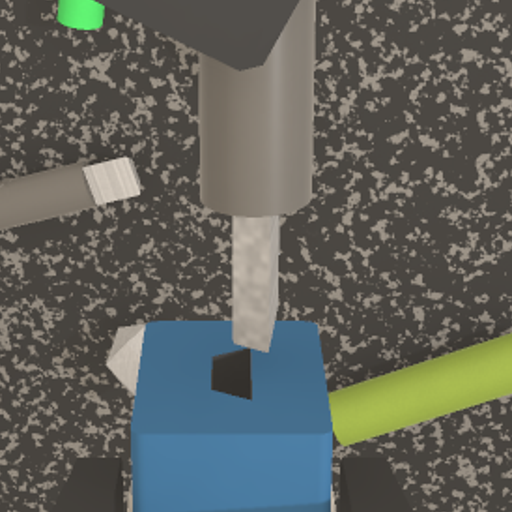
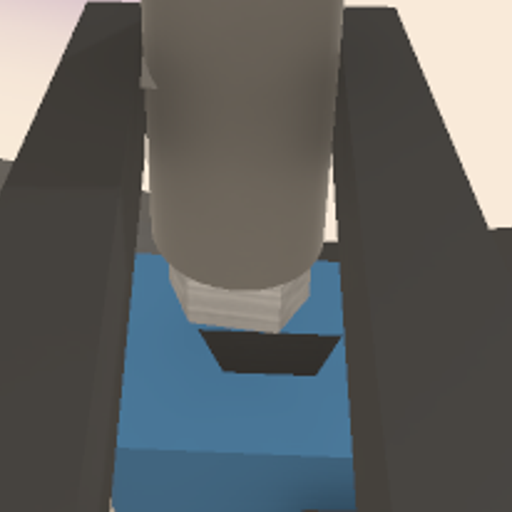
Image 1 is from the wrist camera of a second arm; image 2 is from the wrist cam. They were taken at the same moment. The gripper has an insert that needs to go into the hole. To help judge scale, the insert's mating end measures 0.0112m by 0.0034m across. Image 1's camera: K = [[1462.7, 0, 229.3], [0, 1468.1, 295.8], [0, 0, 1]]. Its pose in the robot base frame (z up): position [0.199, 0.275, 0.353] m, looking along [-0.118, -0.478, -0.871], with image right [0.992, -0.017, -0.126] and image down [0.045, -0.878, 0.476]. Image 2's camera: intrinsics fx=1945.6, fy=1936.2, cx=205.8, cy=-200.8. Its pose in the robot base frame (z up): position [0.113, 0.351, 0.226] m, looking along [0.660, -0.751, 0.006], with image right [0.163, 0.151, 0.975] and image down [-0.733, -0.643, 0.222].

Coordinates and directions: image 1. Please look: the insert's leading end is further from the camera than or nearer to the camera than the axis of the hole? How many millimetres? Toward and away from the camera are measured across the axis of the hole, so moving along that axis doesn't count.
3 mm further
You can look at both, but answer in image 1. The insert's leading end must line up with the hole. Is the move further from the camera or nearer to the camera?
Nearer
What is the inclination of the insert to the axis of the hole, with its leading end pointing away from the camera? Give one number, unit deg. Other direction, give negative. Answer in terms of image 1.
-1
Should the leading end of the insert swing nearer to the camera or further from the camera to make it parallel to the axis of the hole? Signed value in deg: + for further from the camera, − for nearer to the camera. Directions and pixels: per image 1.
+1
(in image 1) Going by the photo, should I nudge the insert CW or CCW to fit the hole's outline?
Nudge it 6° CCW.
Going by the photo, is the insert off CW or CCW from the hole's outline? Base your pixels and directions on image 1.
It's off 6° CW.
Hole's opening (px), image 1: [231, 372]
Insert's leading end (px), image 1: [255, 330]
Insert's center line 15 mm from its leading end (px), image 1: [256, 169]
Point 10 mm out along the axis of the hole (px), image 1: [231, 267]
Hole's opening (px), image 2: [269, 353]
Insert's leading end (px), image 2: [236, 309]
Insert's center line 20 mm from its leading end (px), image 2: [238, 179]
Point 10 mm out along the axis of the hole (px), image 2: [275, 293]
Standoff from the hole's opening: 3 mm
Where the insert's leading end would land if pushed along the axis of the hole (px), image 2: [235, 326]
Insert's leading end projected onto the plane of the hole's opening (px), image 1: [255, 360]
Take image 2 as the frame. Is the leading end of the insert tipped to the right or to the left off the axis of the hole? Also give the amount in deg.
1 degree right
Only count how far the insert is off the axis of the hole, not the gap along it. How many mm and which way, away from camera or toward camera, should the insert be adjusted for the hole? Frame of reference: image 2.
2 mm toward the camera.
